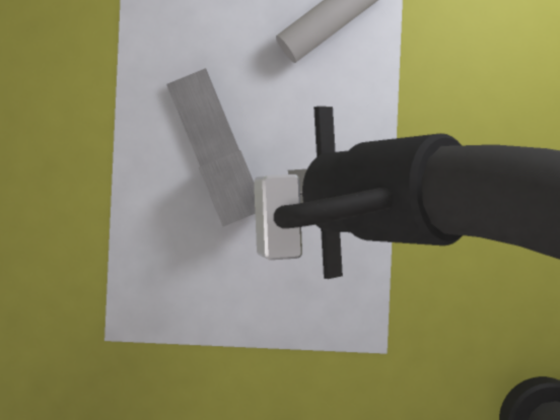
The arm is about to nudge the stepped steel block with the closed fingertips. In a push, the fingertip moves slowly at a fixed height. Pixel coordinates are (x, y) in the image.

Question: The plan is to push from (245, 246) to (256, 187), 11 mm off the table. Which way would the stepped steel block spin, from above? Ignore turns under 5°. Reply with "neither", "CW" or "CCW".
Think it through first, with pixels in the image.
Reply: In the image, it goes mostly up.
The center of mass is at (225, 171).
The push's line passes right of the center of mass.
Pushing up, right of the center of mass, turns it counterclockwise.
Answer: CCW
